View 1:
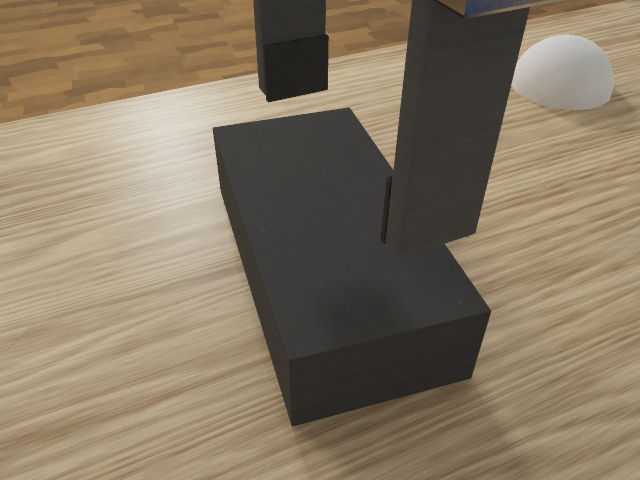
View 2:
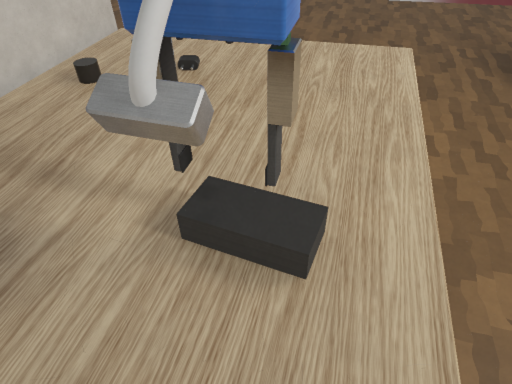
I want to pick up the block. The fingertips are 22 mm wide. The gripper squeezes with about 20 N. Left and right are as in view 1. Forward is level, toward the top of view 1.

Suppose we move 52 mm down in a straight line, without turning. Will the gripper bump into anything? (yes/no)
yes
